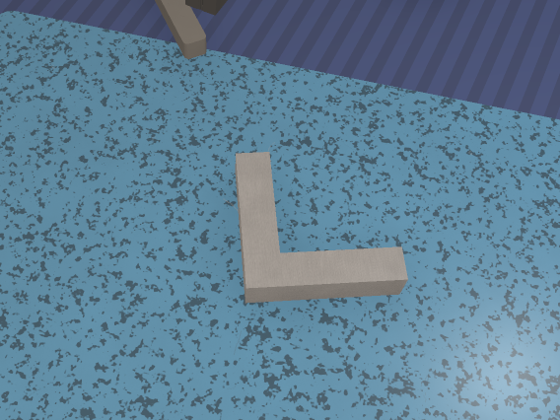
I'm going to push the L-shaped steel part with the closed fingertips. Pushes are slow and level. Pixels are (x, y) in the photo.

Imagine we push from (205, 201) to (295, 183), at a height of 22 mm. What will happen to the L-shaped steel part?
It slides, and turns clockwise by about 35° (seen from above).
